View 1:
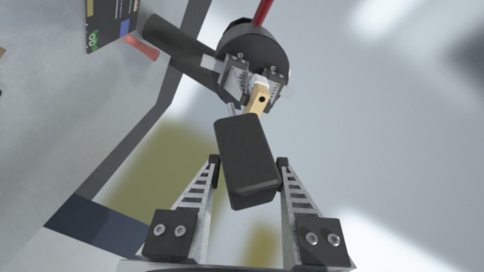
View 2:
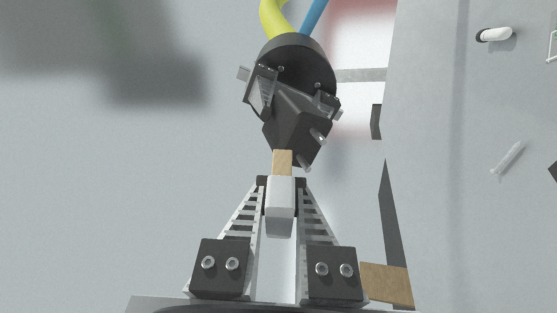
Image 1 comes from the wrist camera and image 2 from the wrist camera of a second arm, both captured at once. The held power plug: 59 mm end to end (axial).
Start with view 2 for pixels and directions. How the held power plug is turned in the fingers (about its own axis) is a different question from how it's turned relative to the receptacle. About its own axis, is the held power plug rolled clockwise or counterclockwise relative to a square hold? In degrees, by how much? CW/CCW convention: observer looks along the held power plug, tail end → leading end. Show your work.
Across its leading end, its midline runs from (306, 173) to (325, 139)
Square in the fingers, that would run from (306, 173) to (325, 139)
So it's rolled about 0°
Answer: 0 degrees

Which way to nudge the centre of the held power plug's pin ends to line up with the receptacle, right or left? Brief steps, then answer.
Leading end at (315, 157), receptacle at (281, 167)
Gap along the axis ≈ 11.0 mm
Pushed straight in, it lands at (317, 172)
Its miss has a component of 35.1 px right
Scale that way ≈ 1.9 px/mm
Offset = 35.1 / 1.9 = 18.5 mm
Answer: Left

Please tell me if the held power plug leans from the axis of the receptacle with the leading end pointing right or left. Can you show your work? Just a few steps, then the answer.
Leading end at (315, 157)
50 mm back along its center line: (287, 119)
If it were straight, that would be at (312, 102)
The difference has a component of 24.7 px left
At about 1.4 px/mm, that's 24.7 / 1.4 = 17.6 mm
Its tail end leans asin(17.6 / 50) = 21° that way, so its leading end points right
Answer: Right

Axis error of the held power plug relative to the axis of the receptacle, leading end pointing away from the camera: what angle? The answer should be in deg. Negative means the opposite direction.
-14

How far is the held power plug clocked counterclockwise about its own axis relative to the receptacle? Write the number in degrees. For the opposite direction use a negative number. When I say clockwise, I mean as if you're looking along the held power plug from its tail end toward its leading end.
25

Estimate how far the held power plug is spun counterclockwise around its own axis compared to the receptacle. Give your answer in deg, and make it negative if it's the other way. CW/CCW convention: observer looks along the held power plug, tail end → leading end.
25

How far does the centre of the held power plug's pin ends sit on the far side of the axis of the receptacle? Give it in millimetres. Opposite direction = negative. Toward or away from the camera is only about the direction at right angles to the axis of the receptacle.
4.6

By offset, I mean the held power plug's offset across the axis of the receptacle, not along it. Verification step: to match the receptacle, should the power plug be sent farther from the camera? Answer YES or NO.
NO

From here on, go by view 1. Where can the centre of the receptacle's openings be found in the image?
(256, 110)

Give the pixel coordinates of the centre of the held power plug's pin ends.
(230, 113)

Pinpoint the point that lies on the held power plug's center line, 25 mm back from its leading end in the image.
(239, 144)

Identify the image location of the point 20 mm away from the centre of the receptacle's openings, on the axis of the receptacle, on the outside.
(259, 125)

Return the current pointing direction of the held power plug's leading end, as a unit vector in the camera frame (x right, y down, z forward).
[-0.24, -0.82, 0.52]

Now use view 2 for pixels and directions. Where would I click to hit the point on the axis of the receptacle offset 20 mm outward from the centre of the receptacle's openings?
(283, 140)

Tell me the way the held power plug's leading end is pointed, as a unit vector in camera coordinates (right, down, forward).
[0.29, 0.54, -0.79]

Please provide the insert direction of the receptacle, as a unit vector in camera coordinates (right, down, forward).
[-0.05, 0.76, -0.65]

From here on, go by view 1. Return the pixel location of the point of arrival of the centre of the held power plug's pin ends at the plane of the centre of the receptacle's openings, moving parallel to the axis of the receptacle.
(230, 105)

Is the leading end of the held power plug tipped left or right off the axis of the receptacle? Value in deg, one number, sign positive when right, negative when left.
-11

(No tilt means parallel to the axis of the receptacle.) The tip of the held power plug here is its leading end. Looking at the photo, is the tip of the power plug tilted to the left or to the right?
To the left.
